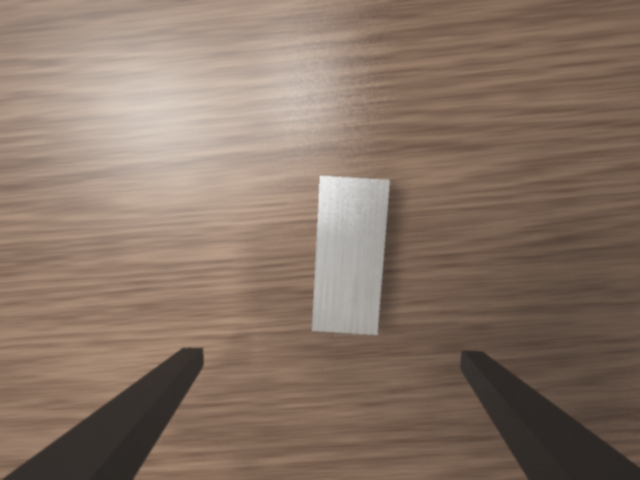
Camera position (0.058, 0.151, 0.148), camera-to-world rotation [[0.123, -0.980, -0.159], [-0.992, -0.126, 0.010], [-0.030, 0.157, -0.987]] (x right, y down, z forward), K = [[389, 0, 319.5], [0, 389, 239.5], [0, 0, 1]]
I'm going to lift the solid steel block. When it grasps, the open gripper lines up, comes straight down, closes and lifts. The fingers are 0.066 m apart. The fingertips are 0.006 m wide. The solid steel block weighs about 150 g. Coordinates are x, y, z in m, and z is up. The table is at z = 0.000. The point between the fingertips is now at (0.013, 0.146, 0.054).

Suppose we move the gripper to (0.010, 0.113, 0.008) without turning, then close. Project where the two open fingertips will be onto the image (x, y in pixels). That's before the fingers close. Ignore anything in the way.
(329, 317) and (506, 319)

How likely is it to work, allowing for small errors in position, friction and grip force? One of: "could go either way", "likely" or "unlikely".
unlikely

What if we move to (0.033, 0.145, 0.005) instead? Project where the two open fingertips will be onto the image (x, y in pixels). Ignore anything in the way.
(252, 247) and (428, 248)

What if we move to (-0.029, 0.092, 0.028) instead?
(374, 457) and (571, 461)

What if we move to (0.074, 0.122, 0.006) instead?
(327, 143) and (515, 142)

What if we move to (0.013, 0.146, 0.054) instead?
(203, 356) and (461, 359)
